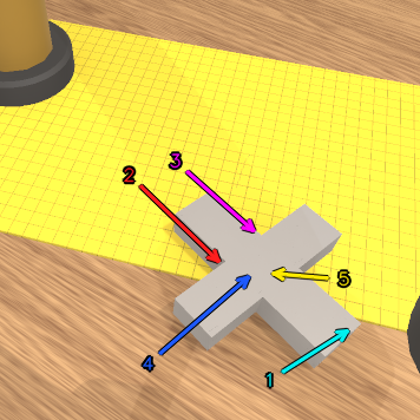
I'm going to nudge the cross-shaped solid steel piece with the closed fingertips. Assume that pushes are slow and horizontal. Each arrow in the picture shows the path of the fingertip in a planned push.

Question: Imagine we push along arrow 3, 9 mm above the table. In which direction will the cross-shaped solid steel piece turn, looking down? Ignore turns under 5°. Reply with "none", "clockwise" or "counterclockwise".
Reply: none
